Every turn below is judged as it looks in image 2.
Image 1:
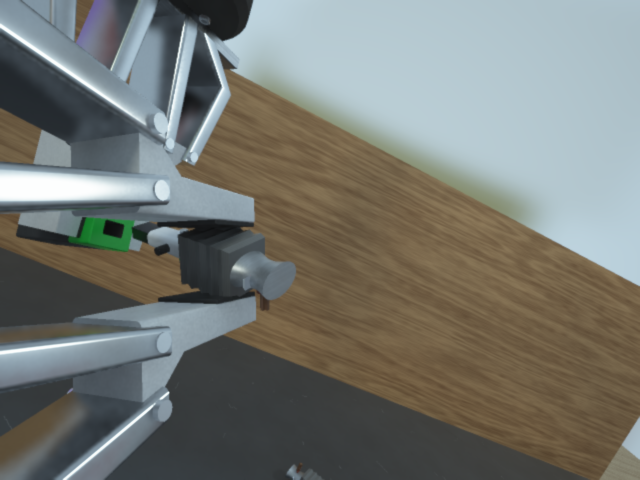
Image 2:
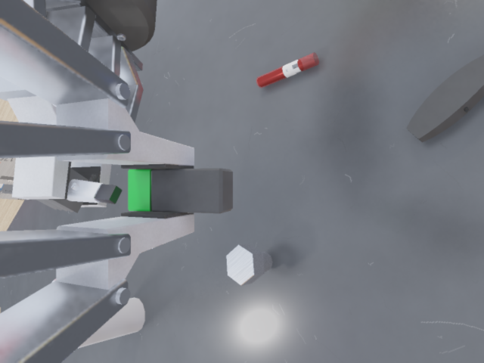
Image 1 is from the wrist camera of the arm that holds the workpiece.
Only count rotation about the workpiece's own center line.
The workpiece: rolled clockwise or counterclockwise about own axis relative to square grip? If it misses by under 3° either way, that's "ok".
Clockwise

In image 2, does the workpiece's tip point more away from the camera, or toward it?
Toward

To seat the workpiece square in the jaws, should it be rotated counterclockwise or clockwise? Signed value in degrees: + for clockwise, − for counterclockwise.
-17.7
